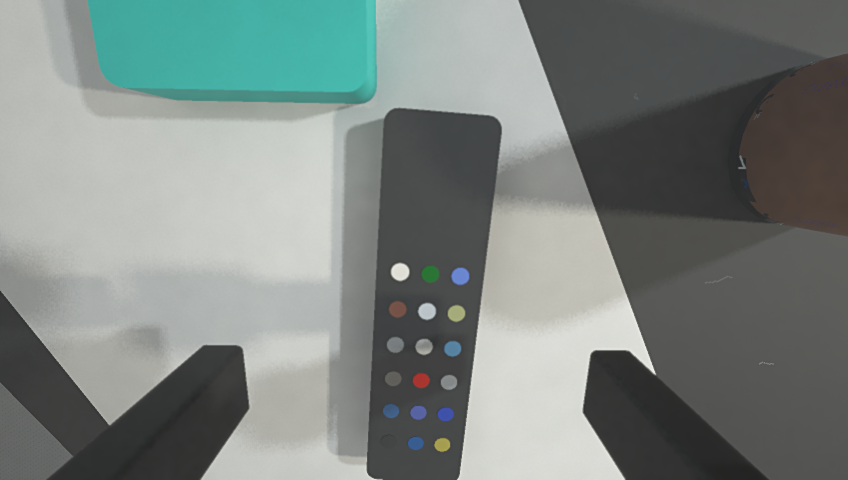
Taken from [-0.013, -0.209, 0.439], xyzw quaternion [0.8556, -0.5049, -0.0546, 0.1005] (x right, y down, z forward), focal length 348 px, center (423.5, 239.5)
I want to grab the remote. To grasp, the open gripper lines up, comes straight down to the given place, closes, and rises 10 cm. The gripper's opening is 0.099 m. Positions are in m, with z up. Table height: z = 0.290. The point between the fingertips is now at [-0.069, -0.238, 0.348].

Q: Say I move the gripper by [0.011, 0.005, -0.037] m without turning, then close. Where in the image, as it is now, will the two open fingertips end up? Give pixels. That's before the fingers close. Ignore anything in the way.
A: [294, 290] and [547, 294]

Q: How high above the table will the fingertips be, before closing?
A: 0.021 m

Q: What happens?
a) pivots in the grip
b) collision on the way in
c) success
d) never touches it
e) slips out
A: d
